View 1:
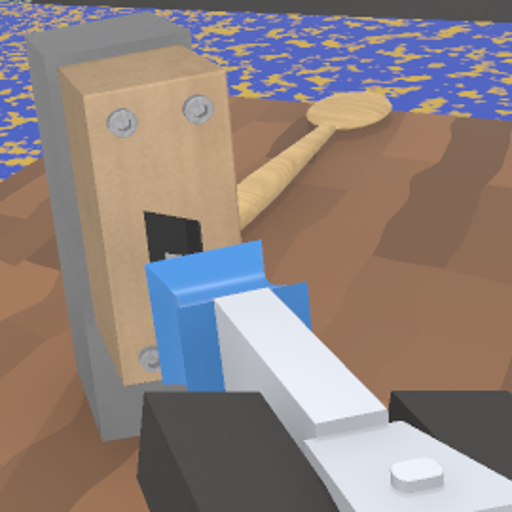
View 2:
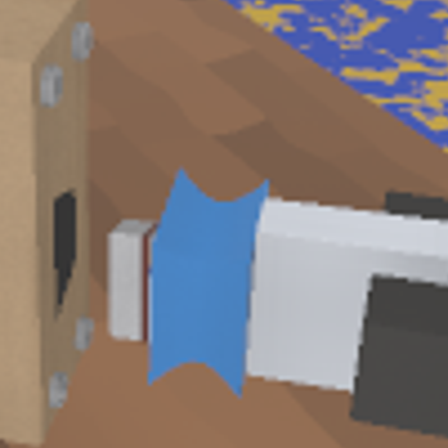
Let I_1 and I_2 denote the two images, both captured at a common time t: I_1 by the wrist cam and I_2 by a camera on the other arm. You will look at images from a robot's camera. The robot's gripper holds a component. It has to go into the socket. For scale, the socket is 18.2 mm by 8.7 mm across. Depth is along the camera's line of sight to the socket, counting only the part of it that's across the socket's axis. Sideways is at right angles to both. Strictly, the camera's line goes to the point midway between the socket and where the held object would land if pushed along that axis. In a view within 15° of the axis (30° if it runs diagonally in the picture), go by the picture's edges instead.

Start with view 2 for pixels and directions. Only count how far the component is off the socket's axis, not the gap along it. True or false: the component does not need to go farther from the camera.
True

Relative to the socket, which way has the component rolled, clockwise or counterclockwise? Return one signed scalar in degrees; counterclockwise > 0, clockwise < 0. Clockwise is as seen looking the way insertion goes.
1.4

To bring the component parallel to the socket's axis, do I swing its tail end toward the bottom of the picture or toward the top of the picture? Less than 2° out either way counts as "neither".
neither

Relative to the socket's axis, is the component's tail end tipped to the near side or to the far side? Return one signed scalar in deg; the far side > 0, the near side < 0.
1.2

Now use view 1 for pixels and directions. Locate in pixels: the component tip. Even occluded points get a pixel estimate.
(193, 290)

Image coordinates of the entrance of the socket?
(176, 255)

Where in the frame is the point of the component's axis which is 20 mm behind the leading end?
(256, 373)

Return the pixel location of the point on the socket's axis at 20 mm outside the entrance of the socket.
(229, 326)

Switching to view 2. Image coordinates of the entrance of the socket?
(65, 243)

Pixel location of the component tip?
(115, 267)

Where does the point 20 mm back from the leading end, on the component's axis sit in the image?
(270, 290)

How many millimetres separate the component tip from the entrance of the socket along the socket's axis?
6.9 mm

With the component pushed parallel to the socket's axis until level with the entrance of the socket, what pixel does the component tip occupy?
(65, 259)

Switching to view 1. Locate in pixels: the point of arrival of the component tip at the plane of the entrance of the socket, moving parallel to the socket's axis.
(176, 268)
